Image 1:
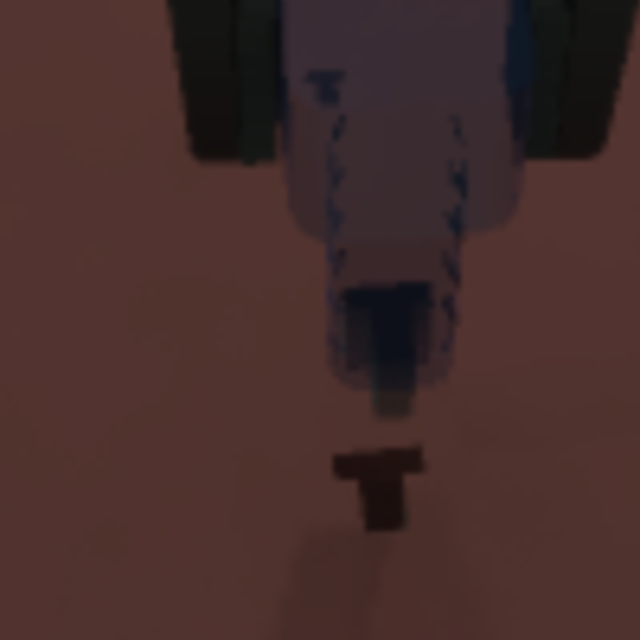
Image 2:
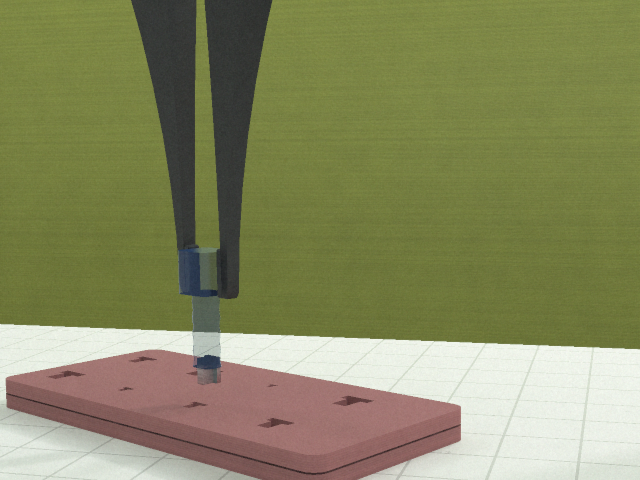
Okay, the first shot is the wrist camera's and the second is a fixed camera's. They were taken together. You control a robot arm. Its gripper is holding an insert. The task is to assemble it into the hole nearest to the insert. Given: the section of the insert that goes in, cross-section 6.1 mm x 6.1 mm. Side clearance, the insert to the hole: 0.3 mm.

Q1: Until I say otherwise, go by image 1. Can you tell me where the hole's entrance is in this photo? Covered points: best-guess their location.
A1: (382, 490)
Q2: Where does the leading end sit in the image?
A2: (389, 383)
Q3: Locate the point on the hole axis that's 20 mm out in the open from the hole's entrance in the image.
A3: (387, 349)
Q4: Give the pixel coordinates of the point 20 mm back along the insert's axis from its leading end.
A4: (395, 229)
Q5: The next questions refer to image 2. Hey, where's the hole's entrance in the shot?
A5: (193, 405)
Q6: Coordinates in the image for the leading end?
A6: (207, 382)
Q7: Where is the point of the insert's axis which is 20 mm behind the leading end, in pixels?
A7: (206, 321)
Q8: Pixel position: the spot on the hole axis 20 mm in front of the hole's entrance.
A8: (192, 343)
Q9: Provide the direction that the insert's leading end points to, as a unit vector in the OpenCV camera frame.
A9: [0.01, 1.00, 0.09]
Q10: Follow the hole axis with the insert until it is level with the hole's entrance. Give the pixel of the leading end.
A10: (207, 402)
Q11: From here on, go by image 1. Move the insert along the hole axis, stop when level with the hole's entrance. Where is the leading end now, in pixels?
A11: (387, 427)
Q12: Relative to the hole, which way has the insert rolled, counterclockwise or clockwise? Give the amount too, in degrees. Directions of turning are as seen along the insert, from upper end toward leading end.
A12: Clockwise, 1 degree
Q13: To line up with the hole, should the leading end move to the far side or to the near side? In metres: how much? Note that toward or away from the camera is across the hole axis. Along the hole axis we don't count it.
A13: Near side, 0.0052 m
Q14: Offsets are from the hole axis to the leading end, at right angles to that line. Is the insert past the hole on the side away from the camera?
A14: Yes
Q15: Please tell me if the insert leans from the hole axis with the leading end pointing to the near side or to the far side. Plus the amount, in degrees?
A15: 0 degrees
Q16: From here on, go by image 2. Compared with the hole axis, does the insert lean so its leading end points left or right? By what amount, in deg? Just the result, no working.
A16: 0 degrees
